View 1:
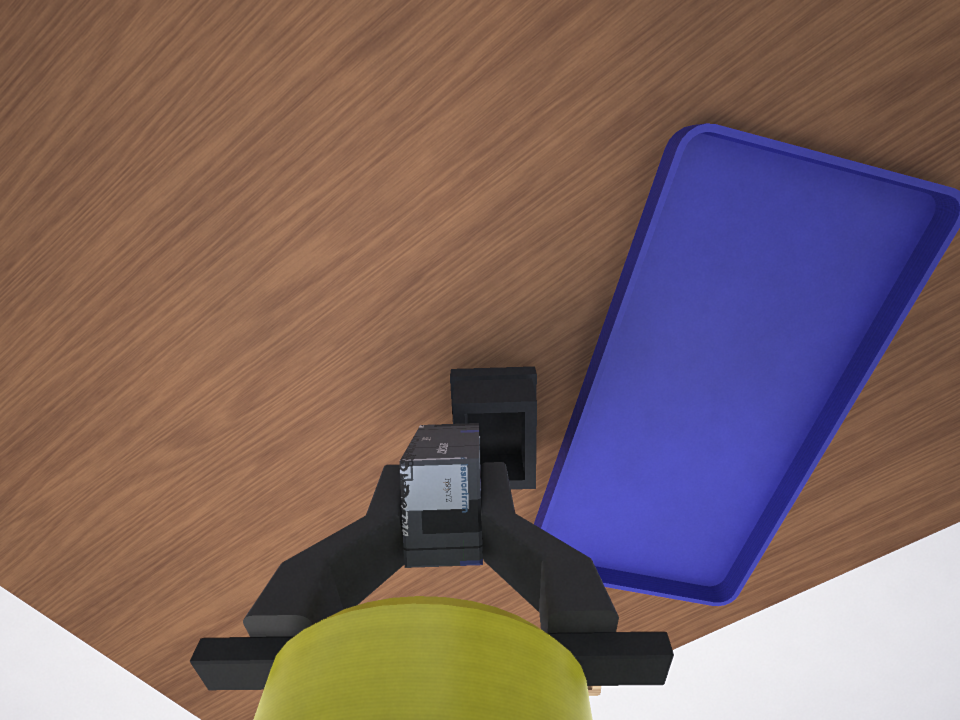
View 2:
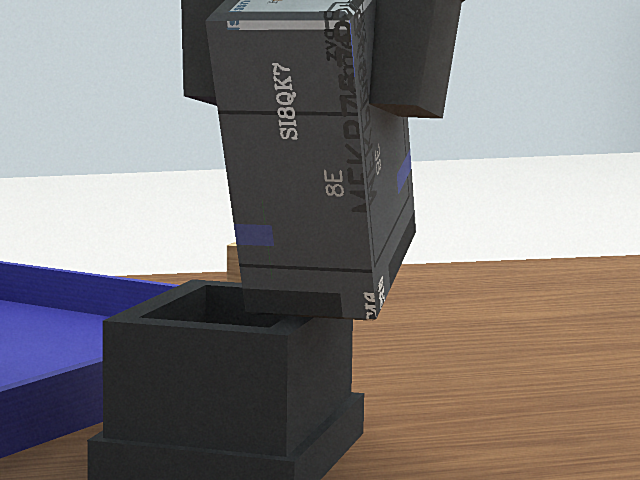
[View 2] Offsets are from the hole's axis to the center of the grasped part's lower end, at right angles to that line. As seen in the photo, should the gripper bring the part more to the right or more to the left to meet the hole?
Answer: It should bring it more to the left.
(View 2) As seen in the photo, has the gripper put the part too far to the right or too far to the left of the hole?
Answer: It has put it too far to the right.
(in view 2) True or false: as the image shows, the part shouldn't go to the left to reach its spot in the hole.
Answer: False
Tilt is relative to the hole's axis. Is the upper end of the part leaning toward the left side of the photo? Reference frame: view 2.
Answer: Yes
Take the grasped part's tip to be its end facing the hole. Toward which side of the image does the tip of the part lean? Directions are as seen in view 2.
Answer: Right
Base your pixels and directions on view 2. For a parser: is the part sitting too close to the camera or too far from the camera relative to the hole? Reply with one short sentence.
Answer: It is too close to the camera.
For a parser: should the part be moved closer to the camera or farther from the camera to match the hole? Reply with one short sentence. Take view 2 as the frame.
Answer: It should be moved farther from the camera.
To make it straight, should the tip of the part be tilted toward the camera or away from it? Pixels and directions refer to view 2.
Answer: The tip should be tilted 18.1° toward the camera.
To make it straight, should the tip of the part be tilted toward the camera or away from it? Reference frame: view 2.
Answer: The tip should be tilted 18.1° toward the camera.
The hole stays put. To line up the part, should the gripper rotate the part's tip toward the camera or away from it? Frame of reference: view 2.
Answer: Rotate the tip 18.1° toward the camera.
